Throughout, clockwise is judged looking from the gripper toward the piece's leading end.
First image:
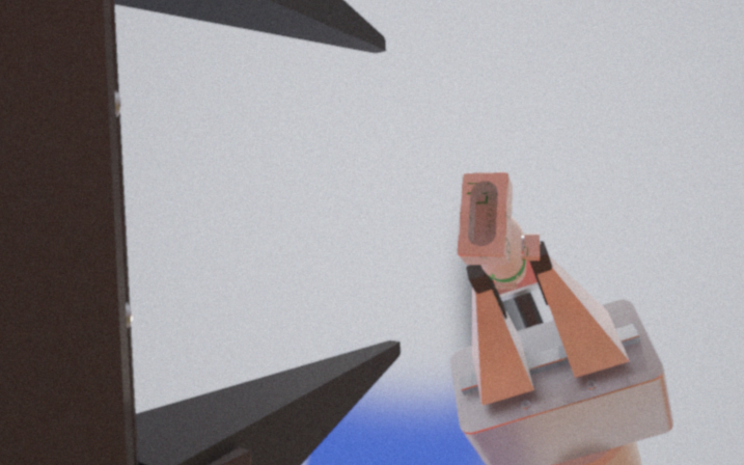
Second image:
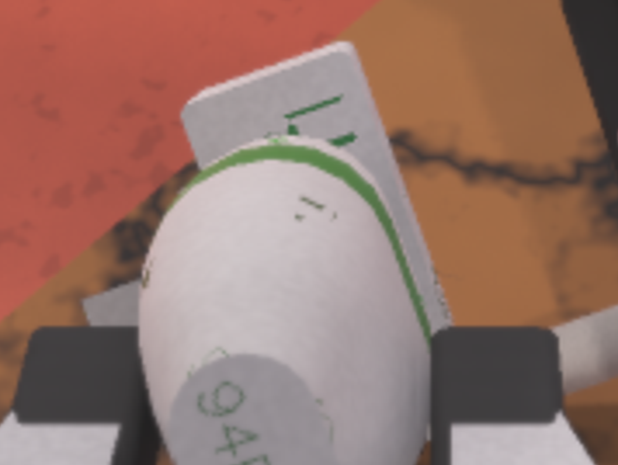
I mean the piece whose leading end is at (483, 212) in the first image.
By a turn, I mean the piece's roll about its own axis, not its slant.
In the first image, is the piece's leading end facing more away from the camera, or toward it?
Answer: toward

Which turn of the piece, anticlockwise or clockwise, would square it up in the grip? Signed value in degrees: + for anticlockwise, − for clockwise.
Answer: -20
